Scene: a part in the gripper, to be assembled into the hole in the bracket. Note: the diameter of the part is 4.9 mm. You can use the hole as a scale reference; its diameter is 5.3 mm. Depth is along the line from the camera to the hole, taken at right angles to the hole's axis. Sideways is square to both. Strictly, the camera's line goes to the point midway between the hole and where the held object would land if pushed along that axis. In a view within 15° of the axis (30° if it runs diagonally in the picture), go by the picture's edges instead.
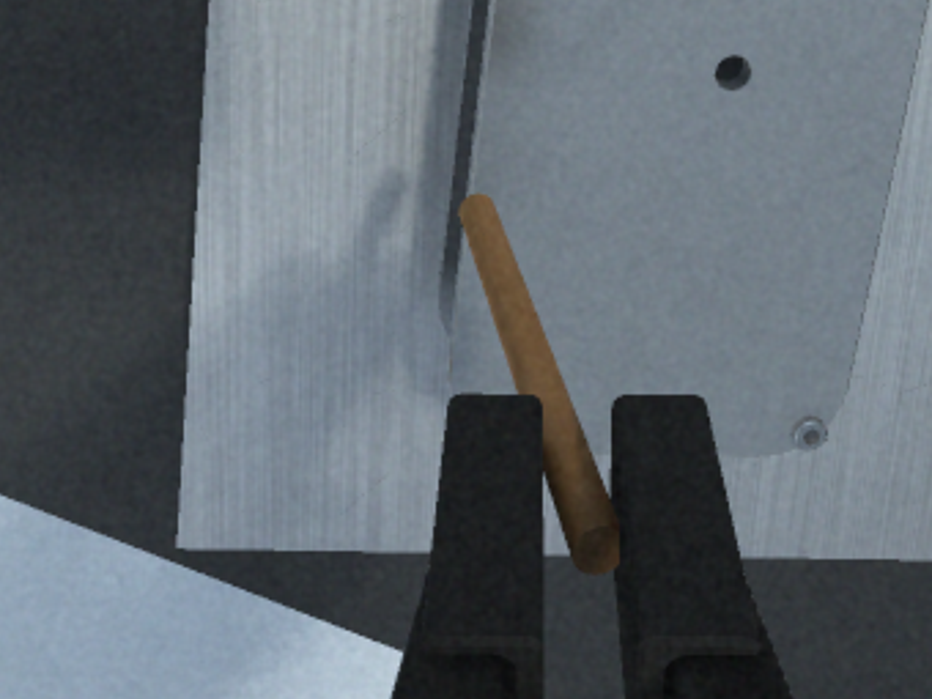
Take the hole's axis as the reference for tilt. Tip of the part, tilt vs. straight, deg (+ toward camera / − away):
2°

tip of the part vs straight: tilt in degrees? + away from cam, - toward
-2°

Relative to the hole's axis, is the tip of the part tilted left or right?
Left

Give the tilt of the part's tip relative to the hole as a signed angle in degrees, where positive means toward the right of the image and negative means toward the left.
-3°

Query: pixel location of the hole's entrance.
(733, 73)

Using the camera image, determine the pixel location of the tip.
(477, 210)

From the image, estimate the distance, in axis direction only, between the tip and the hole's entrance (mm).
16 mm

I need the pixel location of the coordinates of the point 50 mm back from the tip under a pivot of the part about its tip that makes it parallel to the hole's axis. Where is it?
(522, 431)

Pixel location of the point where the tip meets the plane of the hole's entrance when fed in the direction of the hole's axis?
(467, 163)

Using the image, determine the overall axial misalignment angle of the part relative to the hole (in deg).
4°
